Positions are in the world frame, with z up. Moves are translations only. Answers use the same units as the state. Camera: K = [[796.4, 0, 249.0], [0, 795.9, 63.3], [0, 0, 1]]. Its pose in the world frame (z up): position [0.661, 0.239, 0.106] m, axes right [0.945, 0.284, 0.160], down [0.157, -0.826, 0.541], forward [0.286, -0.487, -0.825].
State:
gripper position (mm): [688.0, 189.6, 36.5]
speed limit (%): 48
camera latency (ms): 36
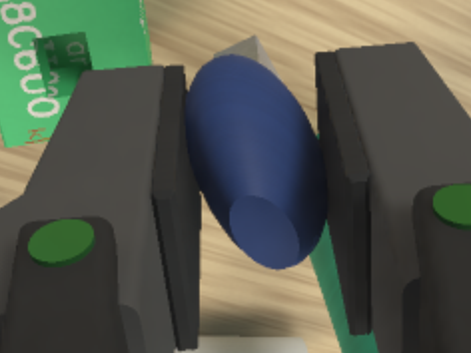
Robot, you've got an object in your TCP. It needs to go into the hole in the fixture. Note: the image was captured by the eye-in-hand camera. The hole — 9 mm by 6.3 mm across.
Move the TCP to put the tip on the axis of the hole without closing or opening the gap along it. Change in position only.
[-22.5, -4.3, 0.0]
